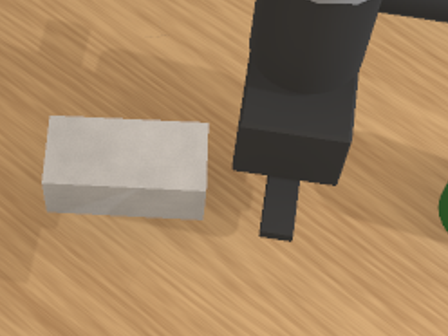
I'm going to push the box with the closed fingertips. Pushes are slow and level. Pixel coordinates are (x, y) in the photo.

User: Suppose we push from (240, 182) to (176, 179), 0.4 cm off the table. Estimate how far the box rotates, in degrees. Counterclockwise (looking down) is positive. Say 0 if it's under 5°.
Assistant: 0
